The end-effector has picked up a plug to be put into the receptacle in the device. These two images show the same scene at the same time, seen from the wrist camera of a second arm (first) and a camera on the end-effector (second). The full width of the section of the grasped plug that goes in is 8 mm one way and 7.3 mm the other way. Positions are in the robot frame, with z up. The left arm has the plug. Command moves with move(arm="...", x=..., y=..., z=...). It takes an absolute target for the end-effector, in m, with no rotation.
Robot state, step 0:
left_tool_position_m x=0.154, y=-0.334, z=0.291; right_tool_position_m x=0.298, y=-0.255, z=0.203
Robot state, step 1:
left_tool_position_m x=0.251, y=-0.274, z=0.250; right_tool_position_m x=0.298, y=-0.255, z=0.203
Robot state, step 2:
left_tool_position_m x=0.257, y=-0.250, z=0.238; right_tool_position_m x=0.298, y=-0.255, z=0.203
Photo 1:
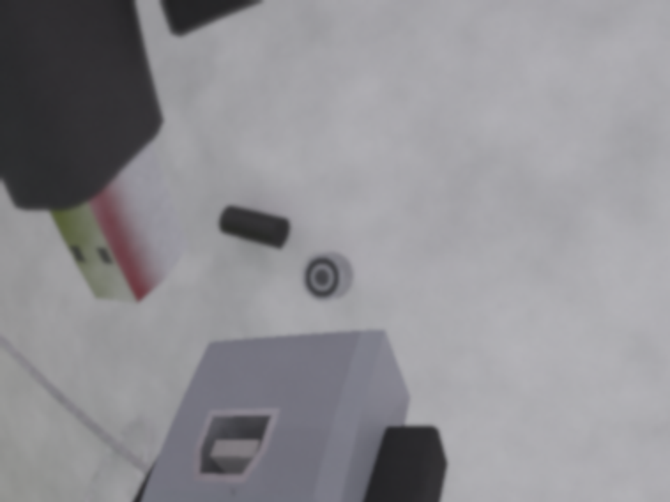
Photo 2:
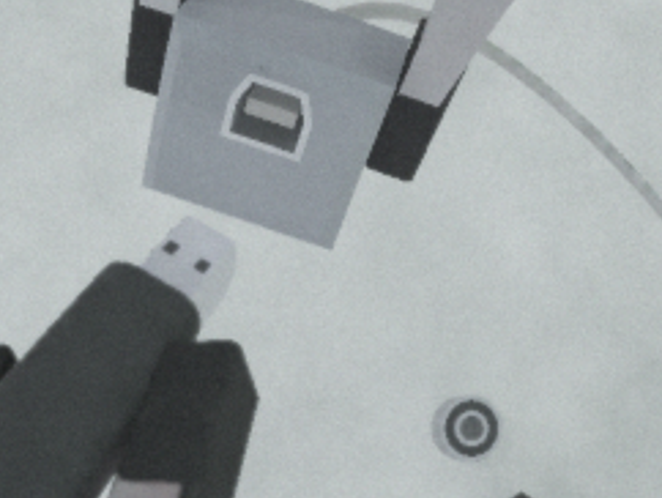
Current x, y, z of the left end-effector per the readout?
x=0.257, y=-0.250, z=0.238

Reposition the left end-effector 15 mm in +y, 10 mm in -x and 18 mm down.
move(arm="left", x=0.247, y=-0.235, z=0.220)
